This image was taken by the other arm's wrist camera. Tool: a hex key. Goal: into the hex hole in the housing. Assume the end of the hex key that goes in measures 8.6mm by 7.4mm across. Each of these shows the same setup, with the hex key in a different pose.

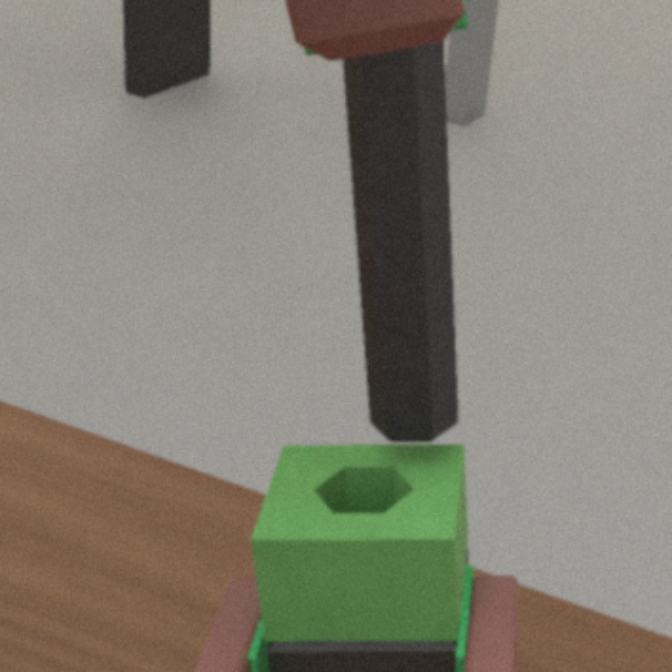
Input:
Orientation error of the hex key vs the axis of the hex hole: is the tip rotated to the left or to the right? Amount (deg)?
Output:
0°
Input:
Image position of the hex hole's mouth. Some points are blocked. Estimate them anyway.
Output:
(363,489)

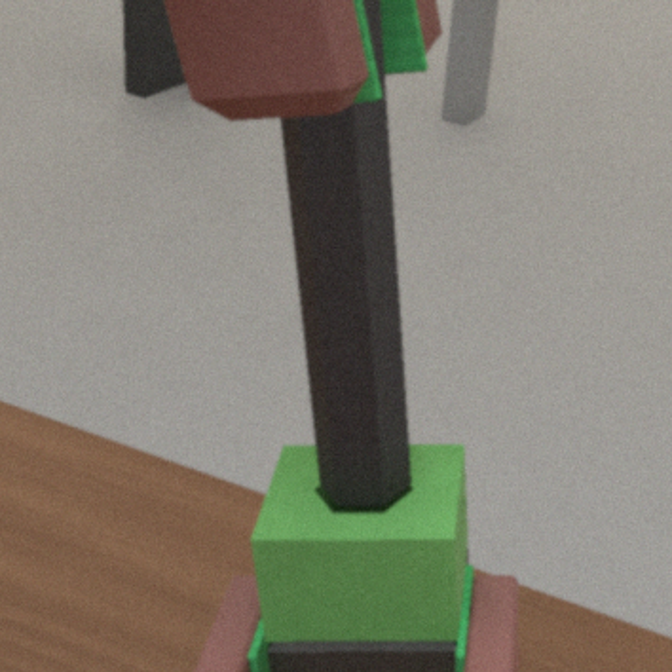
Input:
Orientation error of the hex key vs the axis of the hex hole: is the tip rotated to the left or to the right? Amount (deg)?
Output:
0°
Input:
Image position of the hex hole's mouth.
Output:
(363,489)

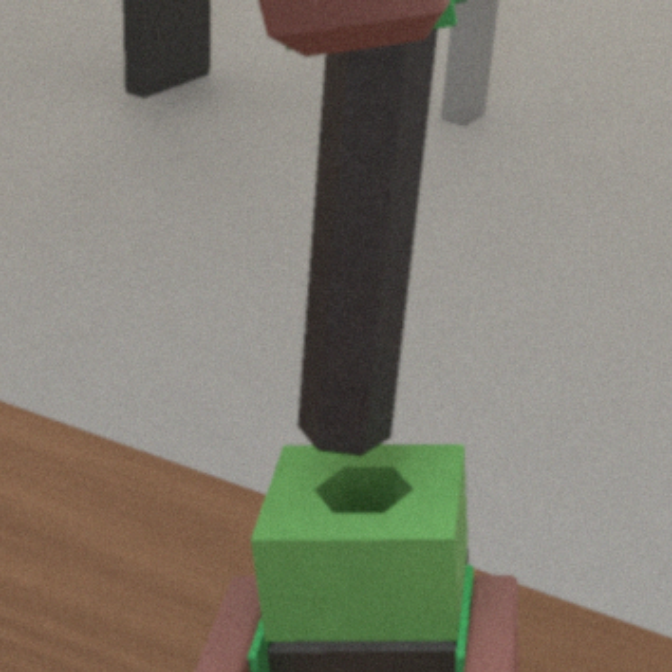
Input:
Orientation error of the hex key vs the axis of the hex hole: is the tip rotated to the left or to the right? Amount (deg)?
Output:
Left, 9°
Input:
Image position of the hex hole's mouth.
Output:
(363,489)

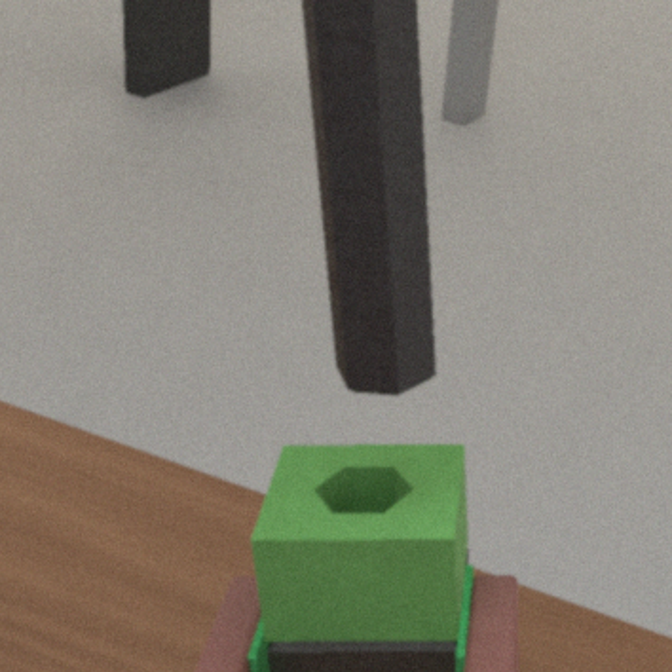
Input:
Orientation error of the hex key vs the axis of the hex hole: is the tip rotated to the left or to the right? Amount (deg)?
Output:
0°
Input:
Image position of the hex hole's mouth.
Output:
(363,489)

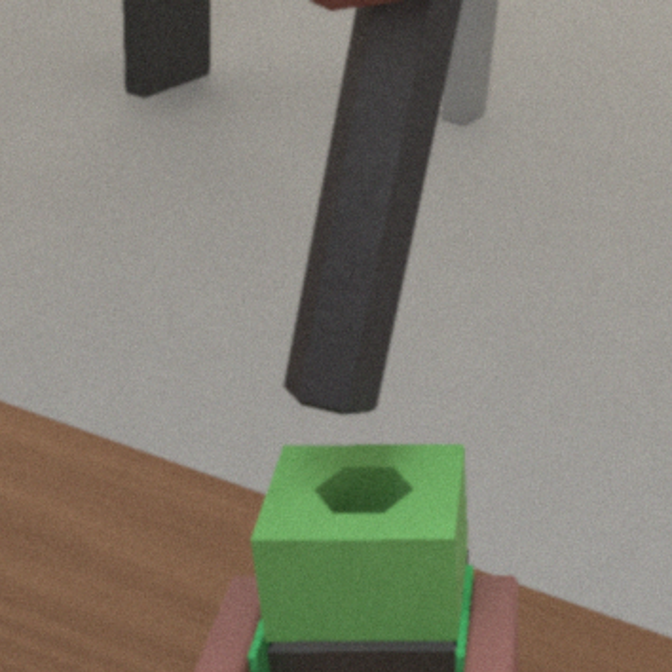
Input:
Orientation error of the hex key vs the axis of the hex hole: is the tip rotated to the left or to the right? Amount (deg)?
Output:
Left, 16°
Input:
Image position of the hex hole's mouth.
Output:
(363,489)

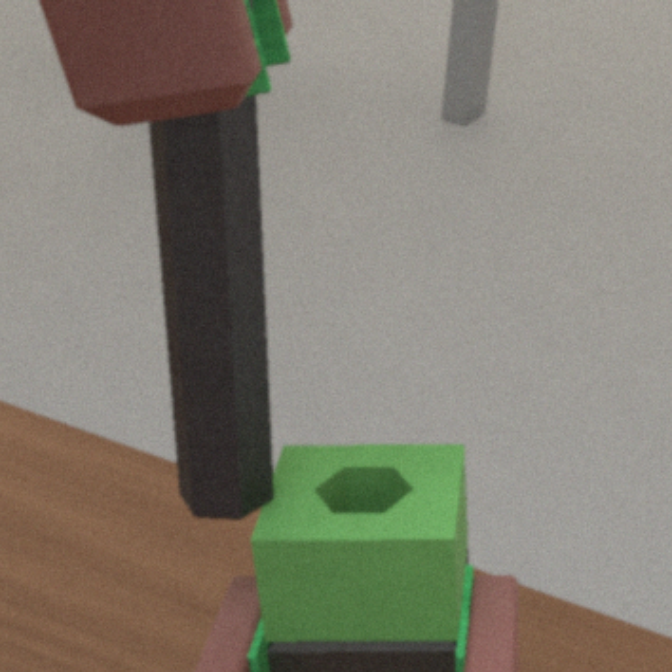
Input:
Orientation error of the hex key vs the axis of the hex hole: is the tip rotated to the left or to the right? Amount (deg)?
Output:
Left, 4°
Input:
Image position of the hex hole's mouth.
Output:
(363,489)

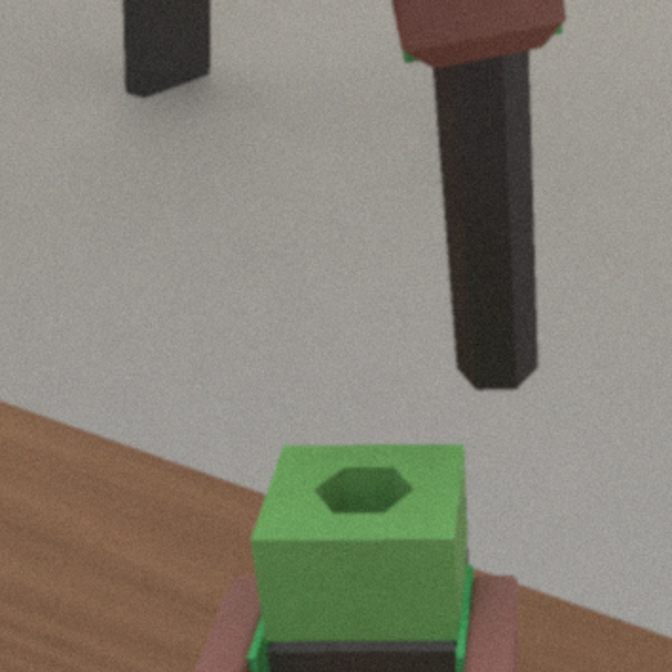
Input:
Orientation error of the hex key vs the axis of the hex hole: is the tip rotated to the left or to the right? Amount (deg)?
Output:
Right, 2°
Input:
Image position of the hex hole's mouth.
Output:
(363,489)

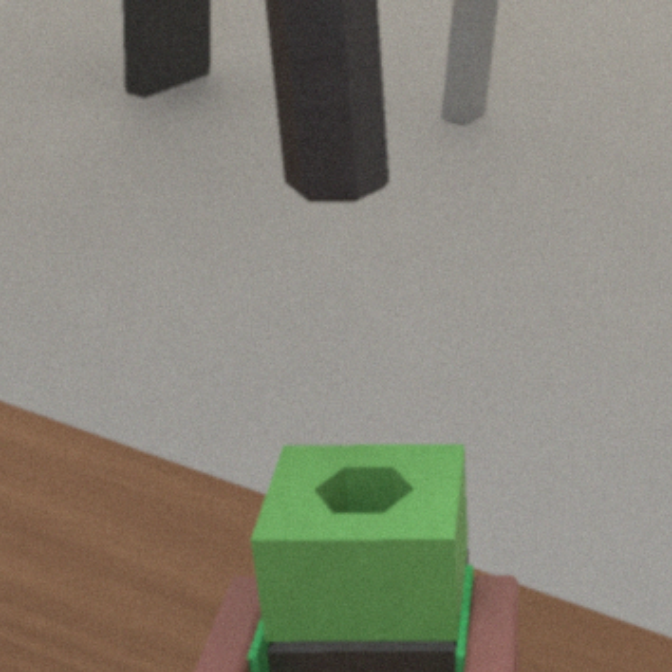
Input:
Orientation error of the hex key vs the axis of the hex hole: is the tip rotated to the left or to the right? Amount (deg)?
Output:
0°
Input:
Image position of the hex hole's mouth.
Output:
(363,489)
